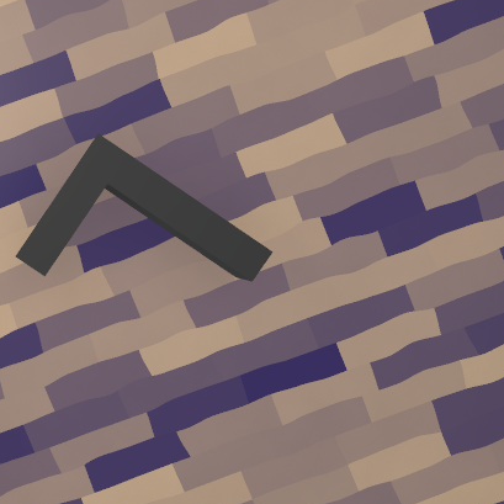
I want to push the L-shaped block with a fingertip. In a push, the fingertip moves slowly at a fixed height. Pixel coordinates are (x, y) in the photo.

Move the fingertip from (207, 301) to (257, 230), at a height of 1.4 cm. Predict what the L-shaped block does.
It slides, and turns counterclockwise by about 25° (seen from above).
